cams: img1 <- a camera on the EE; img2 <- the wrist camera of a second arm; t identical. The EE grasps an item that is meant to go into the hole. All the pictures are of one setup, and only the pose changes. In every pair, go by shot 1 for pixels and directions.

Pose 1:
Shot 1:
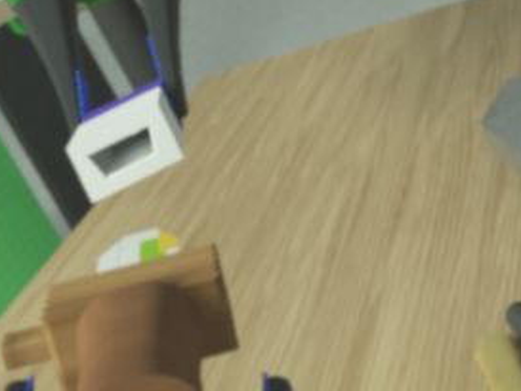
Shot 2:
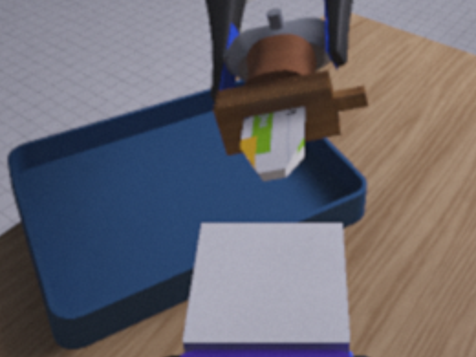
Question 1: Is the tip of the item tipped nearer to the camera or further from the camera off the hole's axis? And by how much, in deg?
7 degrees nearer

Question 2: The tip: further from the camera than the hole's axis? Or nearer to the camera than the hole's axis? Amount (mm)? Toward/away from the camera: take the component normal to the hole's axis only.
8.2 mm further
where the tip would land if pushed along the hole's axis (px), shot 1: [148, 189]

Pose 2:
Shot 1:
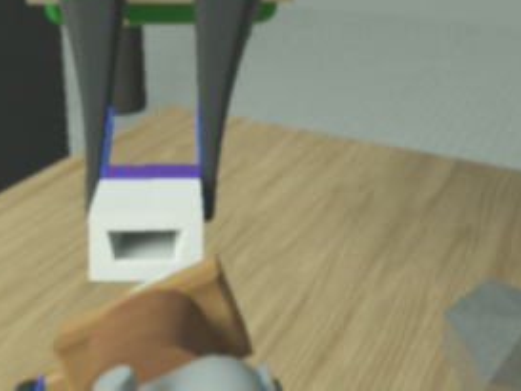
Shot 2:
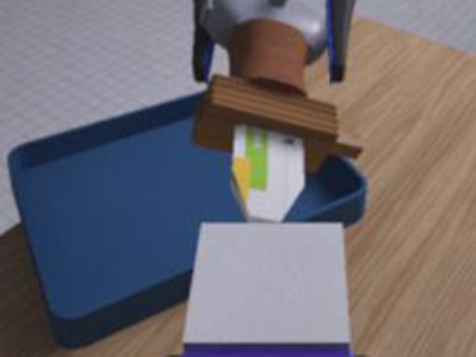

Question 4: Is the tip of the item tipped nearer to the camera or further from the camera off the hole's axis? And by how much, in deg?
7 degrees further

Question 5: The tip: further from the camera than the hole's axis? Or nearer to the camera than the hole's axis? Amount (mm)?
3.9 mm further
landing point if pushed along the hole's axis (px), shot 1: [156, 263]
